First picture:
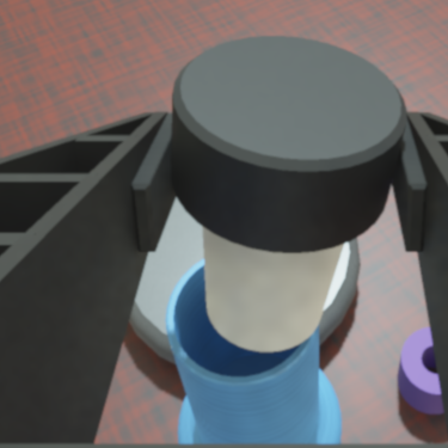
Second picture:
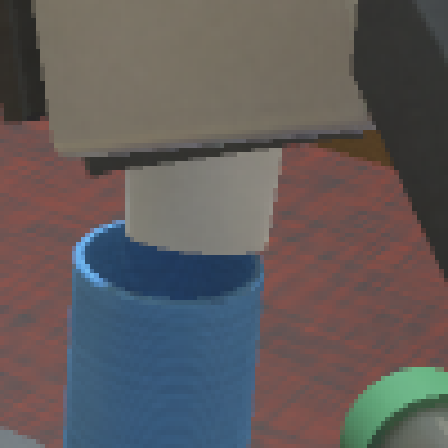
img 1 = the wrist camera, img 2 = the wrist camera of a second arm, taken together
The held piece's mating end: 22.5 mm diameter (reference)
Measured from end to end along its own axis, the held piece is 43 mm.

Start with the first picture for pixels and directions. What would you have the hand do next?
Swing the held piece's upper end 9° left and 11° to the near side, pivoting on its tip. Shift the held piece 3.8 mm left and 0.8 mm to the far side. Then push it straight in.
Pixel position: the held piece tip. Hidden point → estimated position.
(264, 303)
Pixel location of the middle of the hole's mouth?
(242, 310)
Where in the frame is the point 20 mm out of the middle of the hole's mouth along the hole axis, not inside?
(232, 245)
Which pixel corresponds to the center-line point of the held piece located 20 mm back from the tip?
(276, 216)
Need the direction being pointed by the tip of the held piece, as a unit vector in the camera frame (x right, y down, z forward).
[-0.13, 0.80, 0.58]
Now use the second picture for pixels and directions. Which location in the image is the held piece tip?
(195, 238)
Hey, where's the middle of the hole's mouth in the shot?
(168, 258)
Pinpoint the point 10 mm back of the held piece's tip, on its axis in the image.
(201, 166)
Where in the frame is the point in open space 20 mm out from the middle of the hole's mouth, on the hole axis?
(178, 124)
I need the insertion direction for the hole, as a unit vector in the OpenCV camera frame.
[-0.03, 0.95, 0.32]
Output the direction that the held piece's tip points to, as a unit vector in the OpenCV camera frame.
[-0.07, 0.99, 0.08]
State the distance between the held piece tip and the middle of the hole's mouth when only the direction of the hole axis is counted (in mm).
2.5
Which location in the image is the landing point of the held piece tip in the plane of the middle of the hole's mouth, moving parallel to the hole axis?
(194, 255)
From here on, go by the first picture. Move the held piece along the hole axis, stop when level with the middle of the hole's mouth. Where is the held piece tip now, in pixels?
(265, 311)
